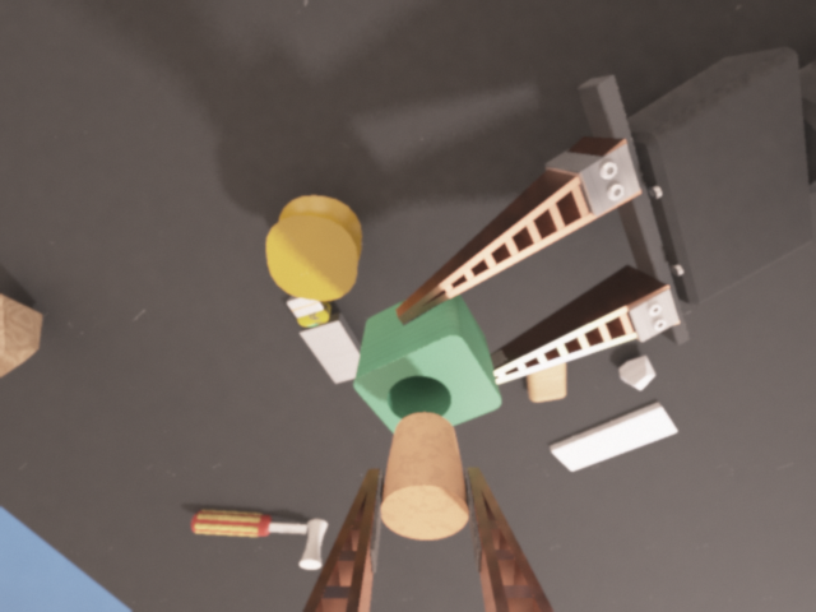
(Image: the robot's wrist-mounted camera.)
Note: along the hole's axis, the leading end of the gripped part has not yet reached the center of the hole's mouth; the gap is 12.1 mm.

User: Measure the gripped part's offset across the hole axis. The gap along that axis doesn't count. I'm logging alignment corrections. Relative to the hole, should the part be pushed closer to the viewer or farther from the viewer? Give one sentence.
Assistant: It should be pushed closer to the viewer.
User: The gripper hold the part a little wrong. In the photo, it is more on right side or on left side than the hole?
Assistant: Right side
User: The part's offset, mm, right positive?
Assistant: 1.8 mm
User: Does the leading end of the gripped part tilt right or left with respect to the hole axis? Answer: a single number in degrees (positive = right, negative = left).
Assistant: 1
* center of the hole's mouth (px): (419, 400)
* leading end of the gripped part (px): (424, 434)
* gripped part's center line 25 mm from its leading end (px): (424, 501)
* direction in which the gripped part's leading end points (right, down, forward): [0.04, -0.49, 0.87]
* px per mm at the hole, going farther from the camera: 2.0
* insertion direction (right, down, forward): [0.02, -0.51, 0.86]
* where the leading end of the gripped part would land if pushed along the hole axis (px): (424, 409)
